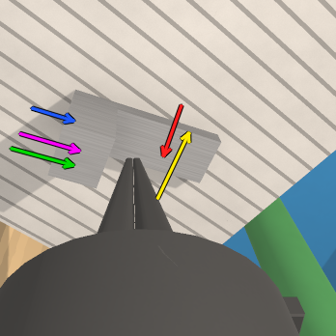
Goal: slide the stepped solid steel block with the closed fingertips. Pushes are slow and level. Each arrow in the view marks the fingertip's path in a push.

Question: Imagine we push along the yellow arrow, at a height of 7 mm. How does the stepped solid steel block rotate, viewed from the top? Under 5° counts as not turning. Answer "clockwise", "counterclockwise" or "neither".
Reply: counterclockwise
